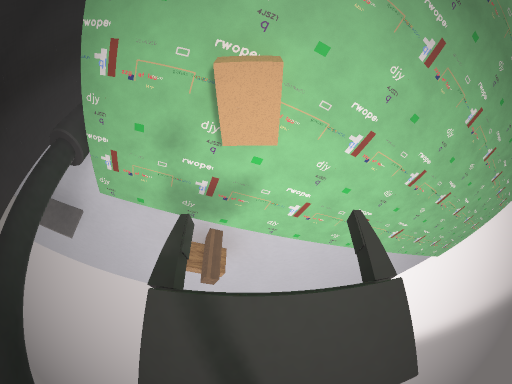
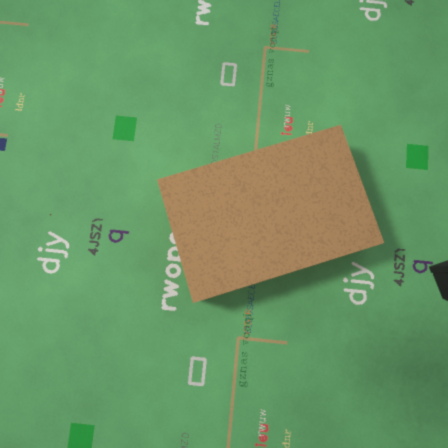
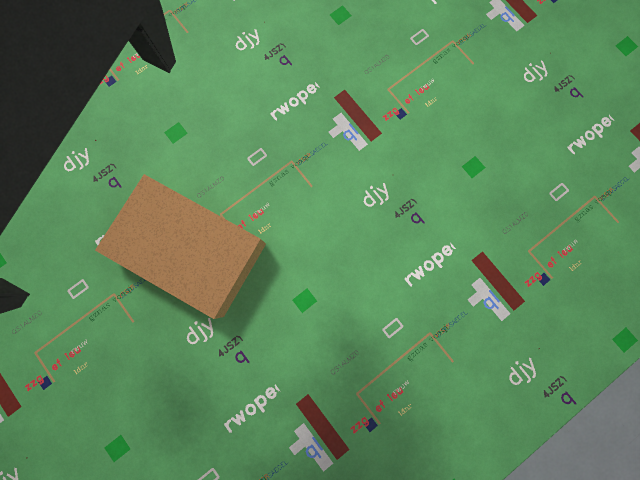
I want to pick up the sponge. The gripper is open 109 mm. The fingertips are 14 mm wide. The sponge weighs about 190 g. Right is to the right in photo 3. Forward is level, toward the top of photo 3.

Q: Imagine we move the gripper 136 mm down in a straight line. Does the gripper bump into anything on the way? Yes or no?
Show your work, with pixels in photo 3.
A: Path of the gripper's tip: (89, 171) to (194, 227)
Height above the table: 173 mm to 37 mm
Nothing is in the way.
Answer: No
